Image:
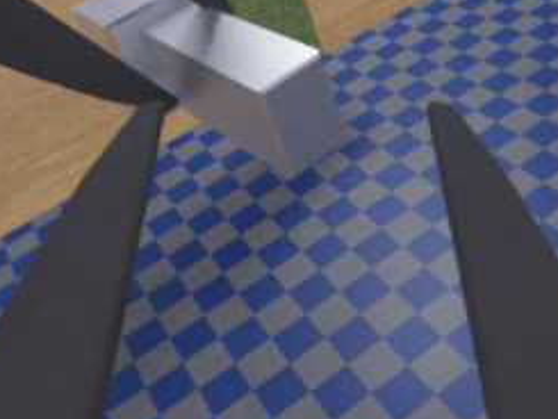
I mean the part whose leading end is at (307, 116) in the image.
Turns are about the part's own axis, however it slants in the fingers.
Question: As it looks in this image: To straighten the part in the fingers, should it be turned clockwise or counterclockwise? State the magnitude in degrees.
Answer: Counterclockwise, 29°
